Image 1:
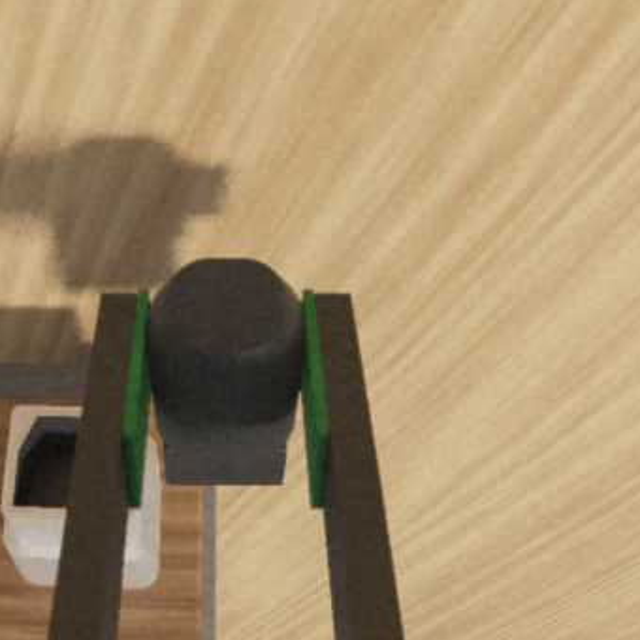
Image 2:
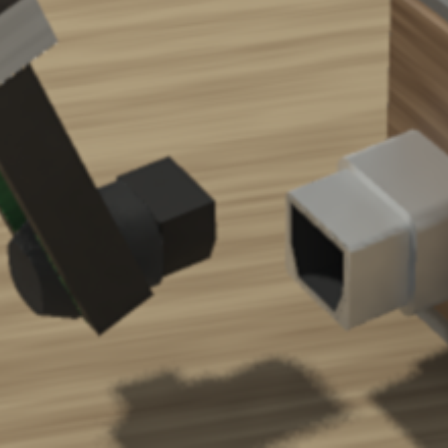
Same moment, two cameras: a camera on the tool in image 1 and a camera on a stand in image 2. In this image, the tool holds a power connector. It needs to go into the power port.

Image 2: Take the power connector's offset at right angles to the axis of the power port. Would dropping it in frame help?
Yes
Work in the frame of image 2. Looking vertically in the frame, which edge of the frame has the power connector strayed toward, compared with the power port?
The top edge
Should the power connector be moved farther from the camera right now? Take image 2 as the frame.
No
